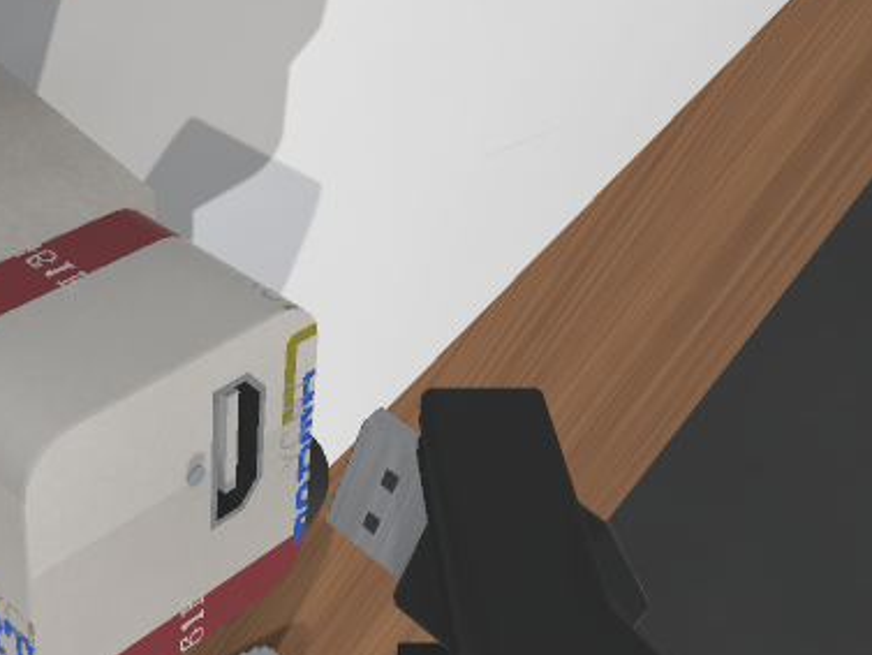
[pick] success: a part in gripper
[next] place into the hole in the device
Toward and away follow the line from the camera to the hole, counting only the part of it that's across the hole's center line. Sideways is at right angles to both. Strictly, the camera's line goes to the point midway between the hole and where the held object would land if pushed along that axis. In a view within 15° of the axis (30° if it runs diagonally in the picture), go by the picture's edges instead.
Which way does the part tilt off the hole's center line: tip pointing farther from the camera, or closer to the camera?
Closer

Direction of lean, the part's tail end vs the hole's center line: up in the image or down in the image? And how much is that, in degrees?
Down, 4 degrees

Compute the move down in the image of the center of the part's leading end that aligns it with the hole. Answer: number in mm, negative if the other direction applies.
5.1

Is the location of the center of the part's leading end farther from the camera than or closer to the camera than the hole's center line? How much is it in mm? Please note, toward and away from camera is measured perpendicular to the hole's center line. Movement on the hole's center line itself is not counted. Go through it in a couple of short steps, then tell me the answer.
Tip at (357, 458), hole at (238, 447)
Gap along the axis ≈ 8.2 mm
Pushed straight in, it lands at (290, 414)
Its miss has a component of 24.6 px farther from the camera
Scale that way ≈ 5.87 px/mm
Offset = 24.6 / 5.87 = 4.2 mm
Answer: Farther, 4.2 mm

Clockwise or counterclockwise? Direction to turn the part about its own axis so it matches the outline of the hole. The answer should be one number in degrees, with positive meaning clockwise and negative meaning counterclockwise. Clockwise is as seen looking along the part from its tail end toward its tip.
2
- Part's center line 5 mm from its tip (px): (401, 493)
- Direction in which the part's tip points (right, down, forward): [-0.74, -0.55, 0.37]
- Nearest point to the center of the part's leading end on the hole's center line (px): (304, 494)
